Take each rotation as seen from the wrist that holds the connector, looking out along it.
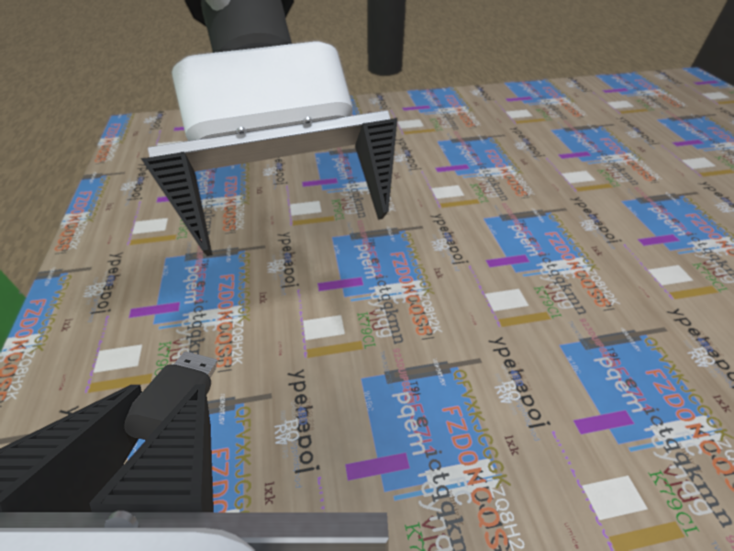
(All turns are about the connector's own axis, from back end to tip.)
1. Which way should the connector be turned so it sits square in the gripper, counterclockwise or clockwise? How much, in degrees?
counterclockwise, 17°

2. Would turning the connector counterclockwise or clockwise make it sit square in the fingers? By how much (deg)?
counterclockwise, 17°
